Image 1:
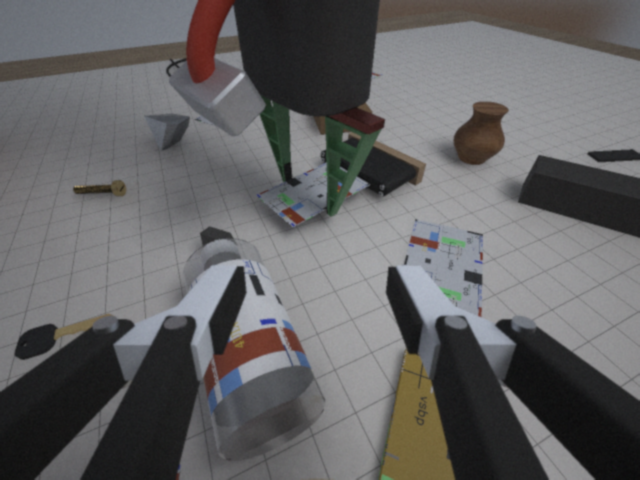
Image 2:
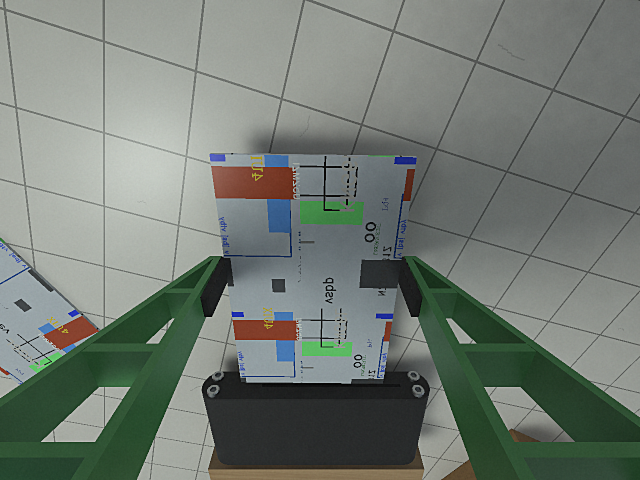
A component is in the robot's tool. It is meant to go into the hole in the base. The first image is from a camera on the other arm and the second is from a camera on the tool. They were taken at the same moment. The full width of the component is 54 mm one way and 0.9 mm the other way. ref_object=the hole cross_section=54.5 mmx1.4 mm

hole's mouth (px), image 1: (346, 169)
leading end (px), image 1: (348, 172)
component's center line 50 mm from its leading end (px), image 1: (307, 193)
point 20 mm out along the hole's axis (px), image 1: (331, 177)
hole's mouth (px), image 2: (331, 385)
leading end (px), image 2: (312, 382)
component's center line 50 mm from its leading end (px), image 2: (312, 271)
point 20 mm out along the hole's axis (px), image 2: (331, 347)
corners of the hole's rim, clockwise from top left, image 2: (264, 384), (397, 384), (398, 387), (264, 387)
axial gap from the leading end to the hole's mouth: 4 mm
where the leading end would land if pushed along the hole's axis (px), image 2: (312, 389)
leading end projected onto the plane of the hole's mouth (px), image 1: (352, 170)

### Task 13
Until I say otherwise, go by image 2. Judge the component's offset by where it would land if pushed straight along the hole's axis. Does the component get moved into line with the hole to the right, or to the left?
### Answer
right

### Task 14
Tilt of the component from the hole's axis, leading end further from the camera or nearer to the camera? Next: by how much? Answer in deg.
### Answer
0 degrees

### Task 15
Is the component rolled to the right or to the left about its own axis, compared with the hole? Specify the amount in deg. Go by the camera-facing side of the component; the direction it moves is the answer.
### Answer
0 degrees

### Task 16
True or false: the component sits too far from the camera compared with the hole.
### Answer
False

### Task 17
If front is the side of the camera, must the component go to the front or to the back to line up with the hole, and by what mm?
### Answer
To the back, 2 mm.

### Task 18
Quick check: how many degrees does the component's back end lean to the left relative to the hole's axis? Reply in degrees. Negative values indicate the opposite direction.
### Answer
-1

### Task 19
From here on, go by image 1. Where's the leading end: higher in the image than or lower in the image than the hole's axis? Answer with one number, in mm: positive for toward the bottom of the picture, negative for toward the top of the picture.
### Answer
4

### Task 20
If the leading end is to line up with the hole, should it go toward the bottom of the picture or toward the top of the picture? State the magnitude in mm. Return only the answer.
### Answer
up, 4 mm

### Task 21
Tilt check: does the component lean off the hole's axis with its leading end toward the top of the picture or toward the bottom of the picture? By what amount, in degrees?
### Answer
down, 1 degree

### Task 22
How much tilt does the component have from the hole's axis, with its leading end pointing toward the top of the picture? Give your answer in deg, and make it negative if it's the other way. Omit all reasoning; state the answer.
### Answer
-1
